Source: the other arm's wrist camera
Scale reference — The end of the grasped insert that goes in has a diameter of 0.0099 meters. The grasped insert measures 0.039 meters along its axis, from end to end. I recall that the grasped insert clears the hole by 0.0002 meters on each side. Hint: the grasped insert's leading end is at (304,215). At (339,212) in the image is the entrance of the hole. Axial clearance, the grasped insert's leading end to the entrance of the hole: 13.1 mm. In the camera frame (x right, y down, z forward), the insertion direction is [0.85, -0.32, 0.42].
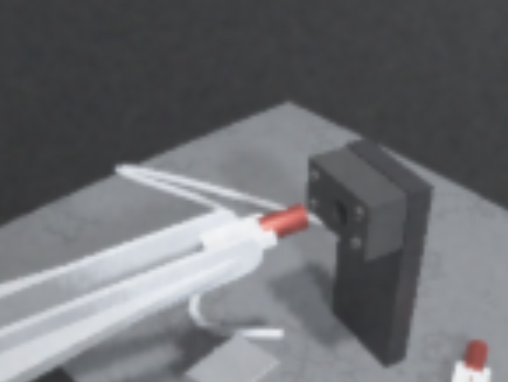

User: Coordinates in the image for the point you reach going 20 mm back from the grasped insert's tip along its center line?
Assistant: (253,233)

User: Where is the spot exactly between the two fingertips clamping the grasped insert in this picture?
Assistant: (249,235)

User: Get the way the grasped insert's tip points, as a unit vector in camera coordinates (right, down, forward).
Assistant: [0.91, -0.35, 0.21]

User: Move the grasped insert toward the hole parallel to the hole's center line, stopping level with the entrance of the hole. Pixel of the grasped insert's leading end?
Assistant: (333,206)

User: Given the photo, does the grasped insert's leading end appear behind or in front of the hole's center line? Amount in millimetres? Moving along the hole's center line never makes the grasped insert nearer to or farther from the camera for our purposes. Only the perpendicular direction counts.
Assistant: Can't tell exactly from this view: probably between 4.0 mm in front and 8.0 mm behind. A closer look or another angle would help.

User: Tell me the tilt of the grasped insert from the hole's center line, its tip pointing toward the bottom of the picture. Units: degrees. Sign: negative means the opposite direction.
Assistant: -1.4

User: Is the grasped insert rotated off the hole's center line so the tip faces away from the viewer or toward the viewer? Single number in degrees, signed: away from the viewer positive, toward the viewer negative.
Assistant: -12.3

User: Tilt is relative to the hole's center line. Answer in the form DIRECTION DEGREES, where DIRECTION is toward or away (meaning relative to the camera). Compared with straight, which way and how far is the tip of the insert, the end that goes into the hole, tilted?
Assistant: toward 12.3
